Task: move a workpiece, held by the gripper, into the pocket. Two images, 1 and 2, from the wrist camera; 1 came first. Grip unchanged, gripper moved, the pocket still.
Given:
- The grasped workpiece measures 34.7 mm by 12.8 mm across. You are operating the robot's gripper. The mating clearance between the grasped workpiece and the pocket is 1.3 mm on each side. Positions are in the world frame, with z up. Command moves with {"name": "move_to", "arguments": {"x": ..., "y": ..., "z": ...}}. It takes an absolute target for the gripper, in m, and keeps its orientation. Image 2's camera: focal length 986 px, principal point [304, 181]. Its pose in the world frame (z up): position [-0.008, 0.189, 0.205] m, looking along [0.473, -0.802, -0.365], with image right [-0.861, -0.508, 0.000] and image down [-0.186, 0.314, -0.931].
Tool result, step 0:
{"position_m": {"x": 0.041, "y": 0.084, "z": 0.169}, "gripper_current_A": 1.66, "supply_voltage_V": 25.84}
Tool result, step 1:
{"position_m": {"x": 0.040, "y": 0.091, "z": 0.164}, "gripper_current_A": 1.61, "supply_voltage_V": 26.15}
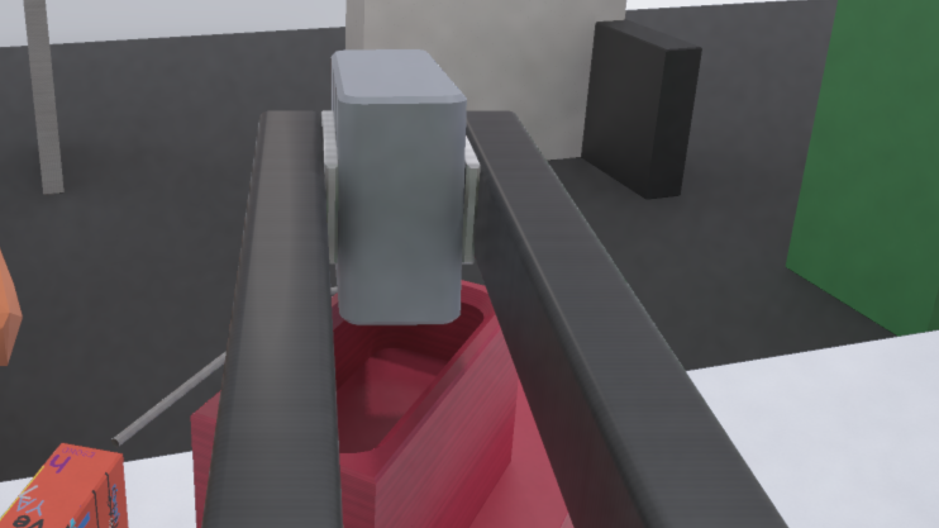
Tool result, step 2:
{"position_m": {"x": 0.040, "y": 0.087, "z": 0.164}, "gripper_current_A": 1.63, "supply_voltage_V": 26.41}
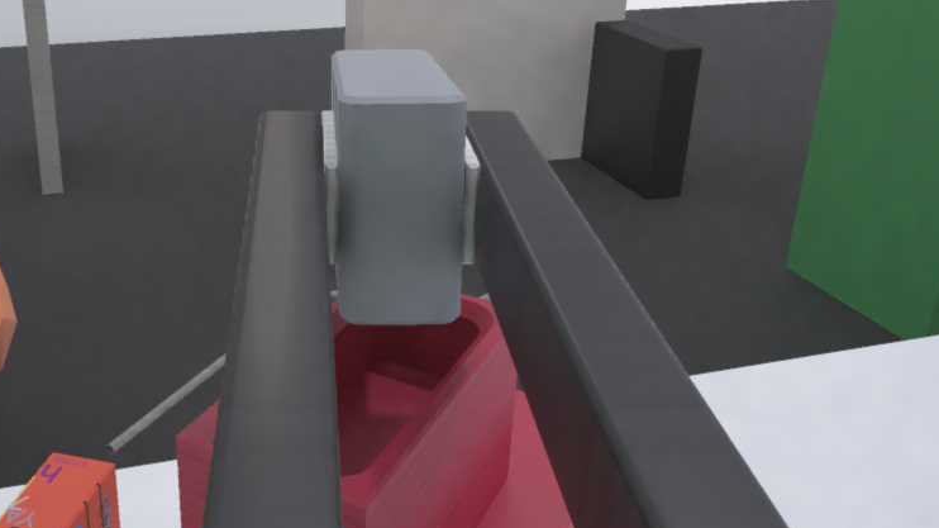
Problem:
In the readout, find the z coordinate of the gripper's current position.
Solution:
0.164
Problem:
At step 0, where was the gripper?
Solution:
{"x": 0.041, "y": 0.084, "z": 0.169}
